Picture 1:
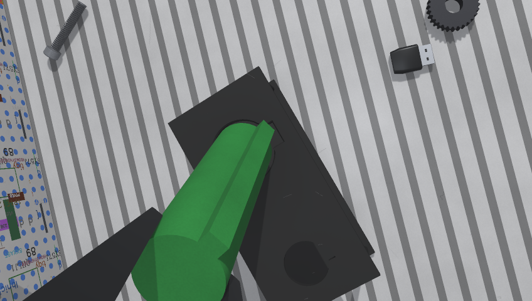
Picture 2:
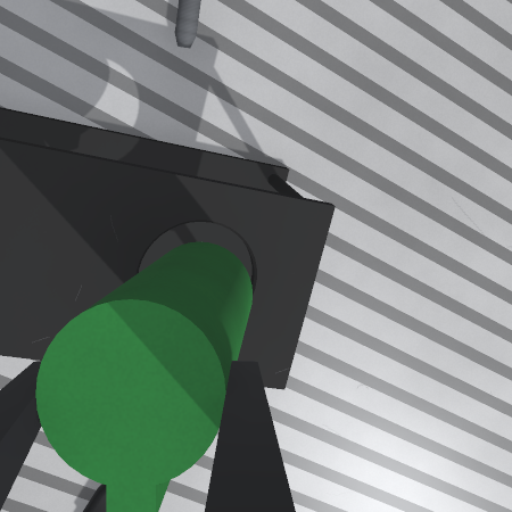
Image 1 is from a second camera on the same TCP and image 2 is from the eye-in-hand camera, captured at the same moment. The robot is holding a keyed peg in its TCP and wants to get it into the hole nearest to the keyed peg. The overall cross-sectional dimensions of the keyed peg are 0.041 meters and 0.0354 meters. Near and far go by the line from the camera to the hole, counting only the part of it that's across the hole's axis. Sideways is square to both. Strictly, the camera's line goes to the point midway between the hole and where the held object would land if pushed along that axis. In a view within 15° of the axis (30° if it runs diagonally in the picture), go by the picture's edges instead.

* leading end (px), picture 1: (243, 150)
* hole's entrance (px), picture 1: (242, 152)
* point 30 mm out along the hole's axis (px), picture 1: (230, 153)
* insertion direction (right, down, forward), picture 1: [0.18, -0.01, 0.98]
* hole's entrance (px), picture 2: (197, 279)
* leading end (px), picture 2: (199, 294)
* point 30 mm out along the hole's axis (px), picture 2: (214, 312)
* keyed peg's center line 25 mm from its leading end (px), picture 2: (191, 306)
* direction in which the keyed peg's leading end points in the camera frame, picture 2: [0.00, -0.02, 1.00]
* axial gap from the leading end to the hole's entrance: 7.7 mm
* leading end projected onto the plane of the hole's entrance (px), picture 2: (195, 286)
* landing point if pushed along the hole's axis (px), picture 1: (246, 150)
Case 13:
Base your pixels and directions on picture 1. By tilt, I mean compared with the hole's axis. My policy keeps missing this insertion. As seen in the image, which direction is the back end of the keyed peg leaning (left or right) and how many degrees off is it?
Right, 2 degrees
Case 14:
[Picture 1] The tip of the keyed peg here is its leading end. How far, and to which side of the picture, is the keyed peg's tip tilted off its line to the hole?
2° to the left
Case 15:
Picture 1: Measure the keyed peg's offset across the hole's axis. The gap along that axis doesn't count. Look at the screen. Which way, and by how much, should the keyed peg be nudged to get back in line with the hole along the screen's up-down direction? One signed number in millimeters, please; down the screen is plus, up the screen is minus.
+1.4 mm
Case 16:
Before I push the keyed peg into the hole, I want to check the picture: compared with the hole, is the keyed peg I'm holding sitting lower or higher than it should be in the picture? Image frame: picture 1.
higher
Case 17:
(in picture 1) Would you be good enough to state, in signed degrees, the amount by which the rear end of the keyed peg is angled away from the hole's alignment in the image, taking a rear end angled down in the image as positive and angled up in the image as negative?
+21°
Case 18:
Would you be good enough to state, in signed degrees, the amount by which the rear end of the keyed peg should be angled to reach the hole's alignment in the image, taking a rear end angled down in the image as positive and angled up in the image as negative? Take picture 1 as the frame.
-21°
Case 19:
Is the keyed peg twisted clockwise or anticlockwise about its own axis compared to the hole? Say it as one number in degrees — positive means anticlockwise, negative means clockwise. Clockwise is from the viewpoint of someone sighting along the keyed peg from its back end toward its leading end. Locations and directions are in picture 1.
+13
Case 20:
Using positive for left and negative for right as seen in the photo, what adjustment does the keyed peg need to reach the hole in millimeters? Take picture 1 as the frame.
+2.3 mm
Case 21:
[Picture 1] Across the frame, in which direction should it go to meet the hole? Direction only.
left
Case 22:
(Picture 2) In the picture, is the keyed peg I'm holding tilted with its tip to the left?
No
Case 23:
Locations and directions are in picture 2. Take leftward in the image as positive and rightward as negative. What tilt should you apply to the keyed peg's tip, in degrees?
9°
